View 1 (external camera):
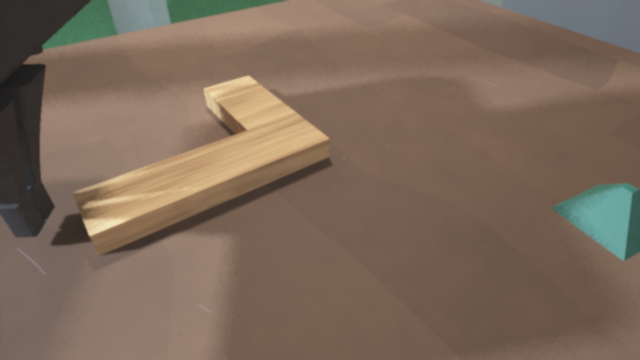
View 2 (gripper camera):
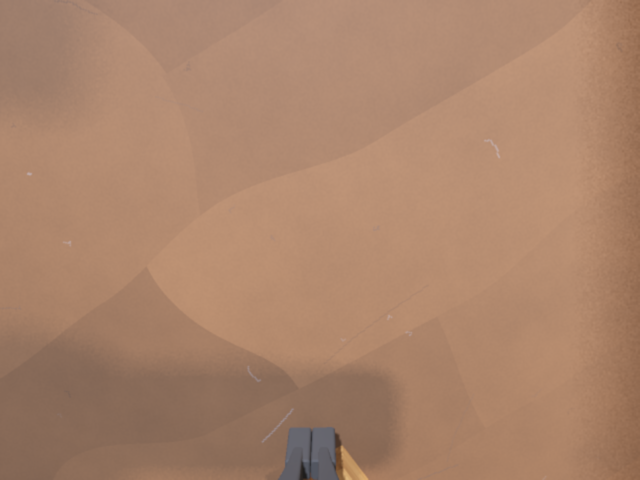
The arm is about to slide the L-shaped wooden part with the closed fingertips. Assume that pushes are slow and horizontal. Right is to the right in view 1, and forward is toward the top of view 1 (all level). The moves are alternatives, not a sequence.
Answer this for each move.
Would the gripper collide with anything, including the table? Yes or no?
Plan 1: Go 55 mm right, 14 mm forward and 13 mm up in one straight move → Yes
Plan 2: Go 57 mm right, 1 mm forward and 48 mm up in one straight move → No
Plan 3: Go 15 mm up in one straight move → No
